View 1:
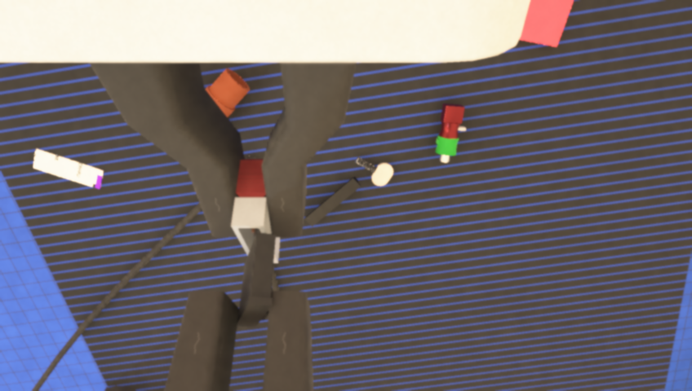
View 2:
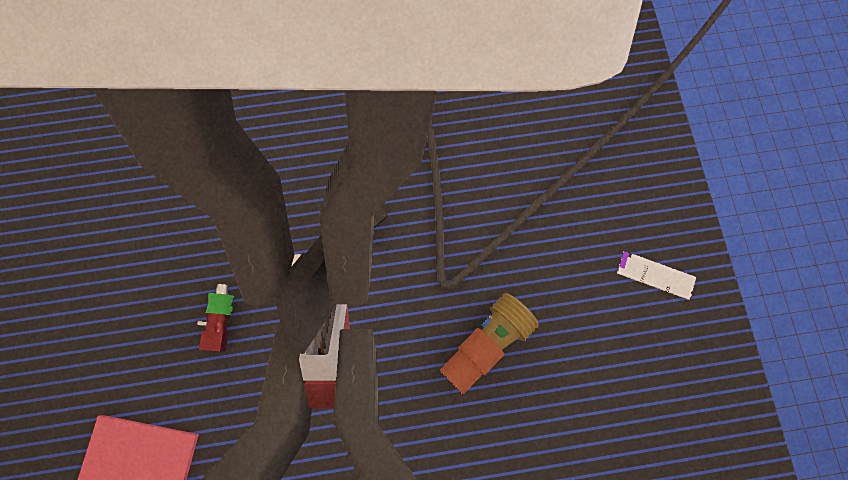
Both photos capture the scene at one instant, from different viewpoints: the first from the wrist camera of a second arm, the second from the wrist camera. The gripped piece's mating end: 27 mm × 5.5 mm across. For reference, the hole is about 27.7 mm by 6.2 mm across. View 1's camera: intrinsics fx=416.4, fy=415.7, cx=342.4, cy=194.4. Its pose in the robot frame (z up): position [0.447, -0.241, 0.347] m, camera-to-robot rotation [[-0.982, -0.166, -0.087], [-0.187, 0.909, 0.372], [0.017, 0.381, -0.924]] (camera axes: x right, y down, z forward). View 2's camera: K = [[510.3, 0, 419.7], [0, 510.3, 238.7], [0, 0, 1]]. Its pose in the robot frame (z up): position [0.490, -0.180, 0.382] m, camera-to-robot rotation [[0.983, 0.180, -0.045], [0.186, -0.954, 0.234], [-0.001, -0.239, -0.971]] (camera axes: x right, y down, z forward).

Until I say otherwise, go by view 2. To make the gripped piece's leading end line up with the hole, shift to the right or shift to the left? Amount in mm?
Right, 1.7 mm

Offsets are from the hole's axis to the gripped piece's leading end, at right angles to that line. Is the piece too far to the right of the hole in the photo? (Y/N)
N

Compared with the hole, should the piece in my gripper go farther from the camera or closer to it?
It should go farther from the camera.

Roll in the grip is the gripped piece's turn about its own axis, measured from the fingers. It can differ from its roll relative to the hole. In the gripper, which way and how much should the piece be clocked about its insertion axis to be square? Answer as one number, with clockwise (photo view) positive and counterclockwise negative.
-19°

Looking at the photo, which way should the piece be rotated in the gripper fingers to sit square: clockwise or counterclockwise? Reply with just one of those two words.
counterclockwise

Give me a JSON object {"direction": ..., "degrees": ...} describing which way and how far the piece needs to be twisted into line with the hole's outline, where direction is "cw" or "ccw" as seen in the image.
{"direction": "ccw", "degrees": 19}

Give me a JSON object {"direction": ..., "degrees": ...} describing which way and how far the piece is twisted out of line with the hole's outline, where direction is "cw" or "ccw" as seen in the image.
{"direction": "cw", "degrees": 19}

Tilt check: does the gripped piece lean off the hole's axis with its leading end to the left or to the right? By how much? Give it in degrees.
0 degrees
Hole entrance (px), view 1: [256, 246]
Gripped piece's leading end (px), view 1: [259, 249]
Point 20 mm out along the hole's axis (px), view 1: [250, 310]
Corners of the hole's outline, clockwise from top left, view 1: [237, 228], [259, 228], [273, 261], [255, 261]
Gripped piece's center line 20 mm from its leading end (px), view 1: [252, 315]
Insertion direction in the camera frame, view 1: [0.00, -0.87, 0.49]
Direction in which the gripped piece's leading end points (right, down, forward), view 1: [0.00, -0.87, 0.49]
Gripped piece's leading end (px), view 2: [317, 317]
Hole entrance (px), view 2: [323, 317]
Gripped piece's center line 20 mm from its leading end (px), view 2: [309, 264]
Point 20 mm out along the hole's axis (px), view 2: [316, 265]
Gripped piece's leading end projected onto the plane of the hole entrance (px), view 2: [318, 322]
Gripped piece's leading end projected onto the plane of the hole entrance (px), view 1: [259, 243]
